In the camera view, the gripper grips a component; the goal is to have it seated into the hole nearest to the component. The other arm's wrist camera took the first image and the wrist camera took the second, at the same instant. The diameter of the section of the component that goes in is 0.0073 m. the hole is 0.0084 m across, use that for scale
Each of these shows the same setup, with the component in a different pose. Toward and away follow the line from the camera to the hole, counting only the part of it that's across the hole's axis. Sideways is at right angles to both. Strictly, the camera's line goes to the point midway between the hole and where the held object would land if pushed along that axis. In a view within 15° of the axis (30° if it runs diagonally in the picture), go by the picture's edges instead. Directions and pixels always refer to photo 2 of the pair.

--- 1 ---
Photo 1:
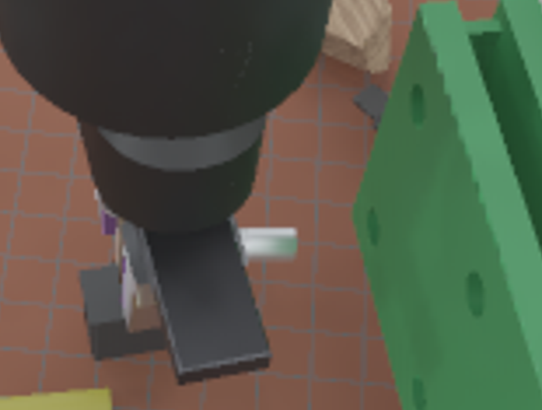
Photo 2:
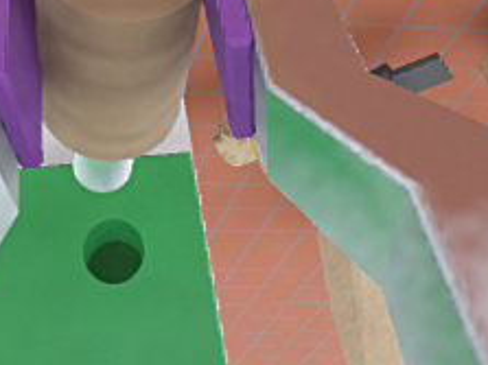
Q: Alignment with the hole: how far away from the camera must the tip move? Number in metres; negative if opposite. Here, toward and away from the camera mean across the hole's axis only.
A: -0.0032

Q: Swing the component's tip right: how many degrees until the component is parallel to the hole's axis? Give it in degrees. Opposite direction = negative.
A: 7

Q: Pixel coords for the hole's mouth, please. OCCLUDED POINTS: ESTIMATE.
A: [113, 250]

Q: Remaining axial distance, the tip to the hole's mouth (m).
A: 0.0178 m

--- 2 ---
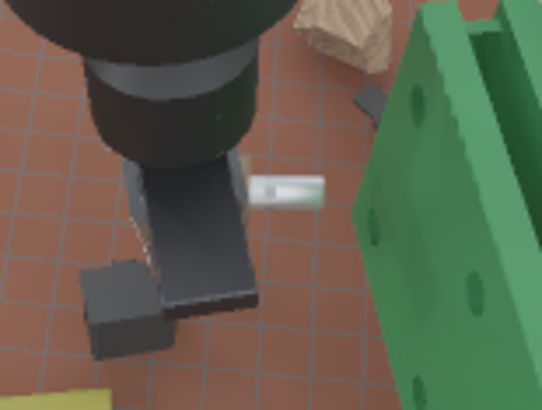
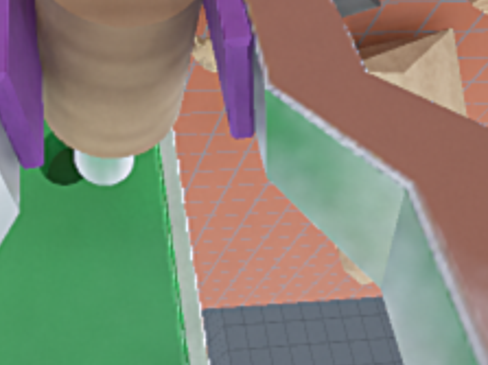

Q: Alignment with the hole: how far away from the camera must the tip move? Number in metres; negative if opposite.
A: 0.0073

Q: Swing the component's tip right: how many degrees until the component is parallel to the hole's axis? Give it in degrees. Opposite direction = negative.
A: 11

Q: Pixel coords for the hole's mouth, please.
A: [66, 154]

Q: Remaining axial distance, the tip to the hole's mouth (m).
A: 0.0113 m

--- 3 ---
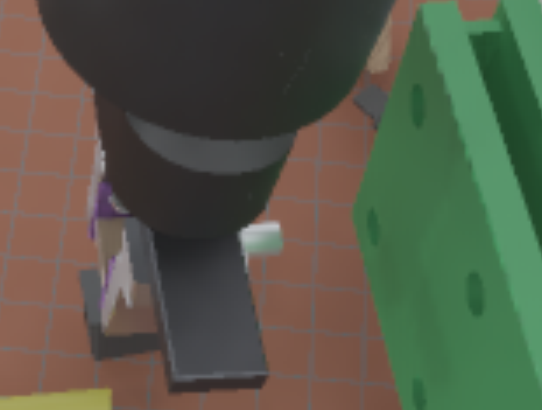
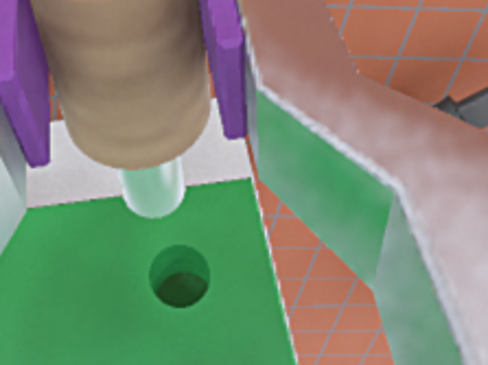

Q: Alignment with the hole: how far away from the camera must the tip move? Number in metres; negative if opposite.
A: 0.0012

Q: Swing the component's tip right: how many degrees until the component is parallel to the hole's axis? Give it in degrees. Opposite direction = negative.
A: 0

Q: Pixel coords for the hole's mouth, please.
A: [179, 275]

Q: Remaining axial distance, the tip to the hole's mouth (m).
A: 0.0221 m

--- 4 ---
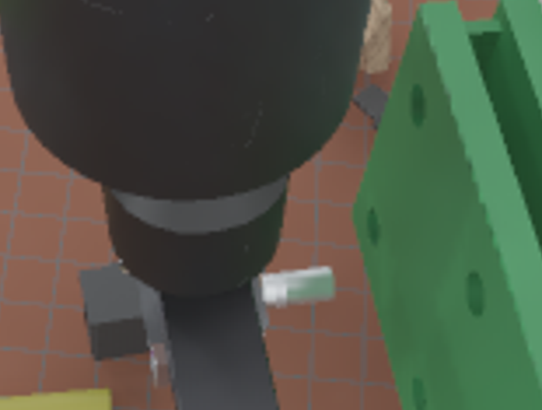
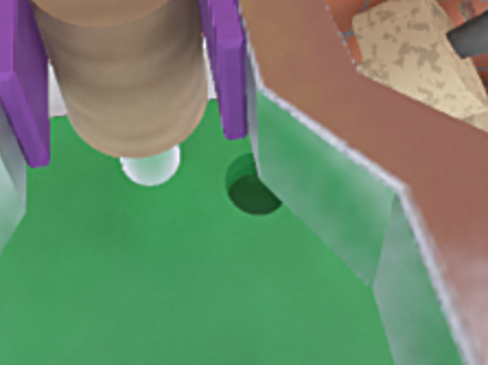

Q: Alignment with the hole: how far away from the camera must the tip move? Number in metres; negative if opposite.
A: 0.0010

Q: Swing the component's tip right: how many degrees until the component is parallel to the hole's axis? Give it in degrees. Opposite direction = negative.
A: 0

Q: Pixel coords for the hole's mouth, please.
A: [255, 183]

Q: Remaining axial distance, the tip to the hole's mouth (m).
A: 0.0128 m

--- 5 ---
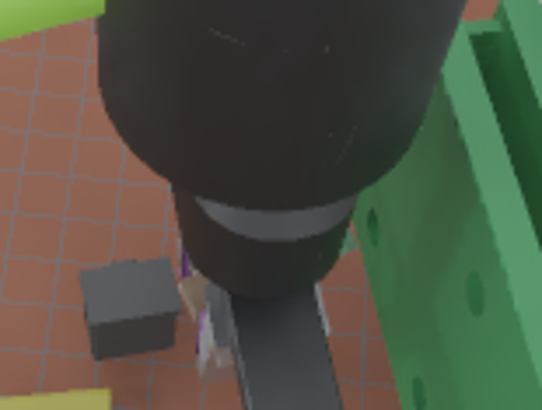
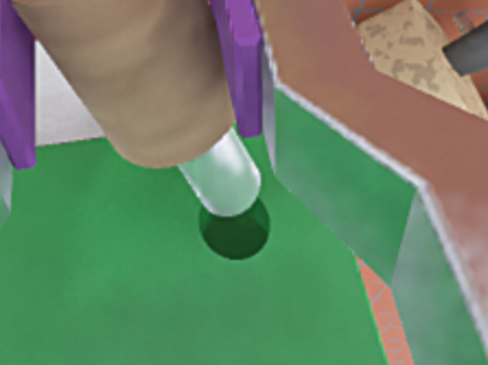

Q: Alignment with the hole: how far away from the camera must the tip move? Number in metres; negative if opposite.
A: -0.0017

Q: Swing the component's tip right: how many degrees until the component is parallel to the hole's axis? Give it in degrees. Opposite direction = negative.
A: -19

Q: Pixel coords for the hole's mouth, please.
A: [234, 221]

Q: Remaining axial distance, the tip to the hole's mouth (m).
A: 0.0053 m
